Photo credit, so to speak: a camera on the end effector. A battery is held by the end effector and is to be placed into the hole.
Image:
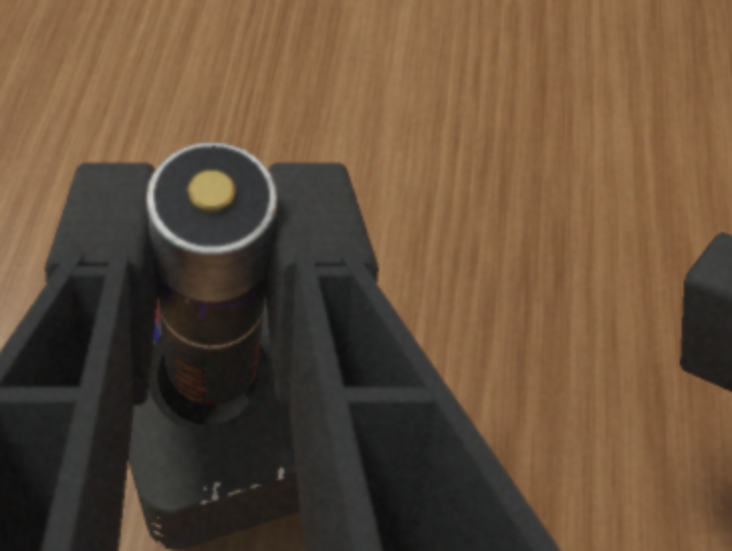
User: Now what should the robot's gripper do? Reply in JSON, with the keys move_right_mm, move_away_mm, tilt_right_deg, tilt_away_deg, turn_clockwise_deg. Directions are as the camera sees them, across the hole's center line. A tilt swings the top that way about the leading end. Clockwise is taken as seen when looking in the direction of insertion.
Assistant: {"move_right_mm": -0.6, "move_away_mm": -0.5, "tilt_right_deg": 0, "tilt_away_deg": 0, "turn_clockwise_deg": 0}

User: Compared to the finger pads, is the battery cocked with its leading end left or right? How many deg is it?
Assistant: 0°

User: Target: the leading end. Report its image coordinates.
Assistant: [211, 360]

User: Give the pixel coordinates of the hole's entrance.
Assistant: [207, 371]

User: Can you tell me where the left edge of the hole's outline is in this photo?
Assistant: [157, 371]

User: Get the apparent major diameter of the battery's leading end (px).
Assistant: 92 px

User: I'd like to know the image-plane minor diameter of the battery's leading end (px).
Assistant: 88 px

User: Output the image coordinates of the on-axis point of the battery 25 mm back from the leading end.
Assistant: [211, 291]

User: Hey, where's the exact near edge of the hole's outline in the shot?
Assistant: [207, 421]

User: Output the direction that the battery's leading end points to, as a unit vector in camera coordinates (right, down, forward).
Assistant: [0.00, 0.54, 0.84]

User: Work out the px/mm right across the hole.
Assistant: 6.3

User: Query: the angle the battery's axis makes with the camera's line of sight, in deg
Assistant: 21°

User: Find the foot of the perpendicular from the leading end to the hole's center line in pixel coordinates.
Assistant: [207, 363]

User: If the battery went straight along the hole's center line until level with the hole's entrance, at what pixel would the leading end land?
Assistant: [211, 368]

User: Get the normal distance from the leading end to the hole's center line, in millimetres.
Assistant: 1 mm
